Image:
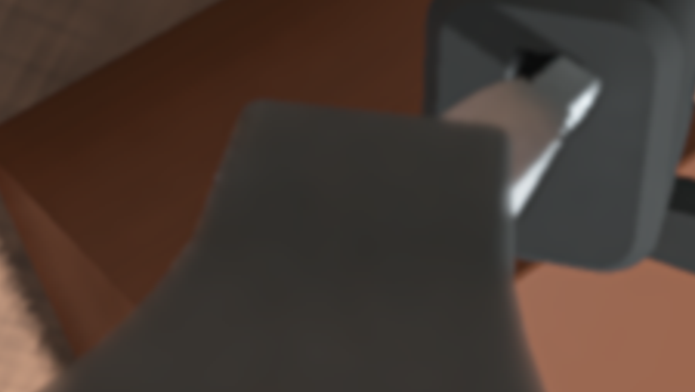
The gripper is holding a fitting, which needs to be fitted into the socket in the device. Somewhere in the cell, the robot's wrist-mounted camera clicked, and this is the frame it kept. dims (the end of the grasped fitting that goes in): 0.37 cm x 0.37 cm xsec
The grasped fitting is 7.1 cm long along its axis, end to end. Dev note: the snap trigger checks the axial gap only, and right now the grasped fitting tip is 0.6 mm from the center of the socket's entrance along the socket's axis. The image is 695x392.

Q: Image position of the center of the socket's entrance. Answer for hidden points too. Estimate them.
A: [535, 73]
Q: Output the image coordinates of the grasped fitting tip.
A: [570, 86]
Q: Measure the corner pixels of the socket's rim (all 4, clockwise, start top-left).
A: [512, 47], [562, 55], [558, 99], [508, 91]
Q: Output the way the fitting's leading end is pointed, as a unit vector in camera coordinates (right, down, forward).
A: [0.36, -0.38, 0.85]
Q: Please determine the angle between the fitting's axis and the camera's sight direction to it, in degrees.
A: 26.1
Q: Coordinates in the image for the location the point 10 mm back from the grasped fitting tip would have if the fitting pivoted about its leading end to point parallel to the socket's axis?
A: [542, 154]
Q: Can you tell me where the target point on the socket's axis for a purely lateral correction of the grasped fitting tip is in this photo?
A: [533, 77]
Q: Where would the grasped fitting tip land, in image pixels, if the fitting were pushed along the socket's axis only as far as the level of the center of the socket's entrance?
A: [571, 82]
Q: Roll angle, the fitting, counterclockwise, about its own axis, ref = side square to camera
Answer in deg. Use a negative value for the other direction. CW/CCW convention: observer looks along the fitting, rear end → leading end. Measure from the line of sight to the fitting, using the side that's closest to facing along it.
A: 15.0
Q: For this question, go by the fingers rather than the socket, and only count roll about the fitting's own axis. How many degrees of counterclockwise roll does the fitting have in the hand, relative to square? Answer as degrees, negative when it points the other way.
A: -21.0
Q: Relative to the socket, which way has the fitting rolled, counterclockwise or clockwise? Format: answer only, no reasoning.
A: clockwise
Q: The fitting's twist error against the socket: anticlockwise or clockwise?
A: The twist error is clockwise.
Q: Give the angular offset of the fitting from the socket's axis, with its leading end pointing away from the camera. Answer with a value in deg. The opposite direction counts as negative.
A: 7.3
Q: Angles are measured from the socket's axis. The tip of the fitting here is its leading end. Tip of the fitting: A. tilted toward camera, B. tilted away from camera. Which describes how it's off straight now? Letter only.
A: B
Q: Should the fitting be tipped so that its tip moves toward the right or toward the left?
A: Its tip should move toward the left.
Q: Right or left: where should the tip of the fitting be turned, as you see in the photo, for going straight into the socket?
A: left
